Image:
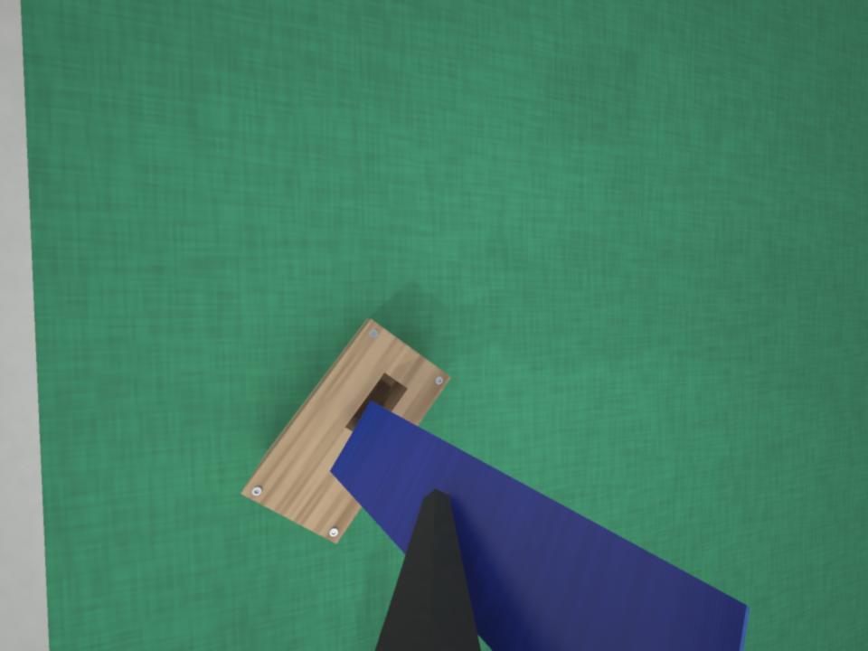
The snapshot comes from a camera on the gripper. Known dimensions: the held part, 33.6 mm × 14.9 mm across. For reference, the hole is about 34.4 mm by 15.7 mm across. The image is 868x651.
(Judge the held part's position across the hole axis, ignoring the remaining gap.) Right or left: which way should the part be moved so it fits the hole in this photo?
right
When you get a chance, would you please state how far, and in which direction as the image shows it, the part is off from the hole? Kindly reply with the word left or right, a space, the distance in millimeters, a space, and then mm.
left 9.6 mm
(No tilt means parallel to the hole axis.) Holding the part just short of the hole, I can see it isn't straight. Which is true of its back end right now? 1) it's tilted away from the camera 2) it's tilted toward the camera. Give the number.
1
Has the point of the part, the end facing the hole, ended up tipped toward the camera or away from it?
Toward the camera
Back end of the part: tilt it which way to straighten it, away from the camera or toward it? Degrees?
Toward the camera, 9.2°
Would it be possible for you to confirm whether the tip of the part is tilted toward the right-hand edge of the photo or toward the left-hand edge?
It is tilted toward the left-hand edge.
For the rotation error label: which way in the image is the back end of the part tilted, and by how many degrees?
Right, 24.1°
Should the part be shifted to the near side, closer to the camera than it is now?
Yes
